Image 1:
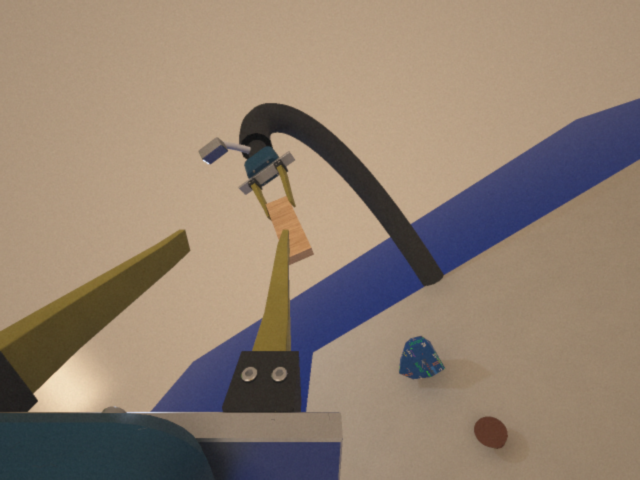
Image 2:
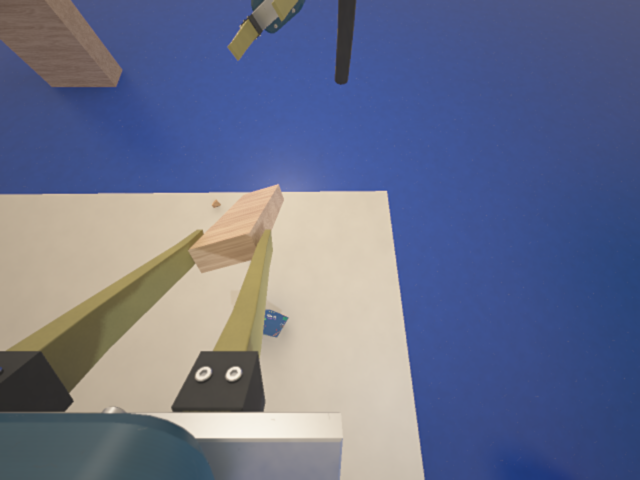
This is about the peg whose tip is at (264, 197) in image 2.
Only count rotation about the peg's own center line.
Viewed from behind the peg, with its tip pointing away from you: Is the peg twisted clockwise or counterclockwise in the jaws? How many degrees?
counterclockwise, 16°

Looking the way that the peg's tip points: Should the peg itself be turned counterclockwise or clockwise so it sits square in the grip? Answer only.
clockwise

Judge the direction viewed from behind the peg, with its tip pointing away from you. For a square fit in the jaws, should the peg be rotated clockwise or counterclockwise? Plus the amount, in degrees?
clockwise, 16°

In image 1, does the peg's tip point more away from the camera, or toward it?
toward

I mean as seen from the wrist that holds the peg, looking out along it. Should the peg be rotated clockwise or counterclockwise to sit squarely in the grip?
clockwise
